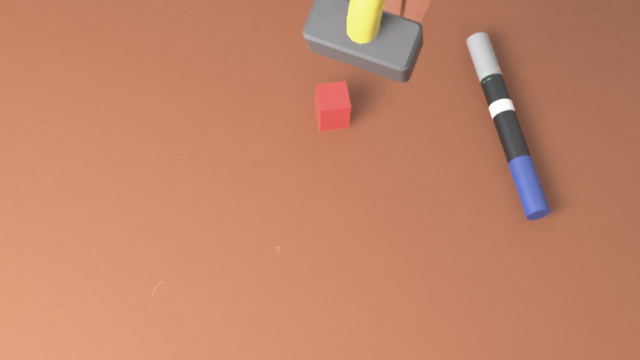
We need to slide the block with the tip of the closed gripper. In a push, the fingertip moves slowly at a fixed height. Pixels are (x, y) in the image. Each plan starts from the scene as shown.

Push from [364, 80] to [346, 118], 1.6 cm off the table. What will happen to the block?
It slides, and turns clockwise by about 25° (seen from above).

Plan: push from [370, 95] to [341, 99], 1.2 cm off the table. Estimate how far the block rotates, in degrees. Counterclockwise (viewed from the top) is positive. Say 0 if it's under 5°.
33

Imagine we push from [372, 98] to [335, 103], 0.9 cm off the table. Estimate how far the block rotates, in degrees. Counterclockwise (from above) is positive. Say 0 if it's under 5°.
48
